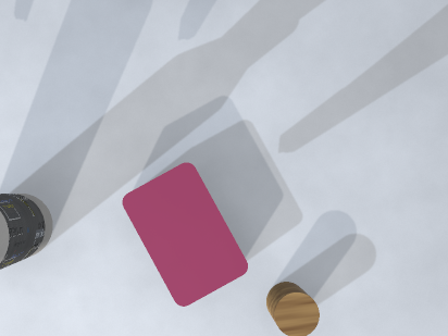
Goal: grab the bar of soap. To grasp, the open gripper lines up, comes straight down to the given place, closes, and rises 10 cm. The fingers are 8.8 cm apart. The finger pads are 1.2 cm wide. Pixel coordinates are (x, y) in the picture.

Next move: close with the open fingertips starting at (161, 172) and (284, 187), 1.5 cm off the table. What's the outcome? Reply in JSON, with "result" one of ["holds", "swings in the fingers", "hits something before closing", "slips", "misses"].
{"result": "hits something before closing"}
